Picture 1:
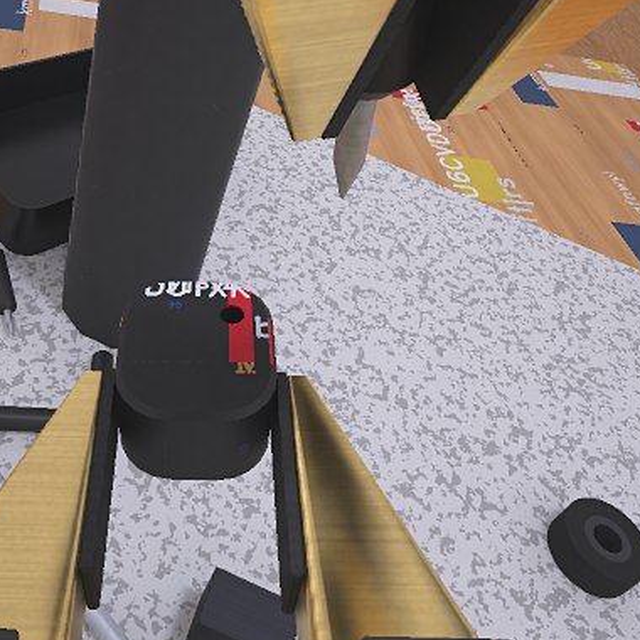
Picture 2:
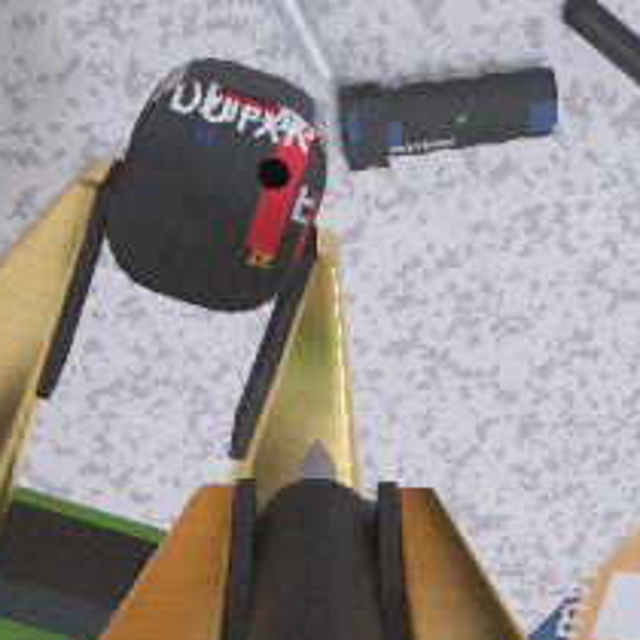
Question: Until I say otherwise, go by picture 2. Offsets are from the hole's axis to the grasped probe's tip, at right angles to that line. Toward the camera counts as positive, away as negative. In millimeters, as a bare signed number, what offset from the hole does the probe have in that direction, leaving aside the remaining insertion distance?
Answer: -16.4
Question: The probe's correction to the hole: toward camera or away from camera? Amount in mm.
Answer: Toward camera, 16.4 mm.
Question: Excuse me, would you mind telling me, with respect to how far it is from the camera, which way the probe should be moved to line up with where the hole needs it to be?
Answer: Nearer the camera
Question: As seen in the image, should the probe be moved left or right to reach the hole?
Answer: Left
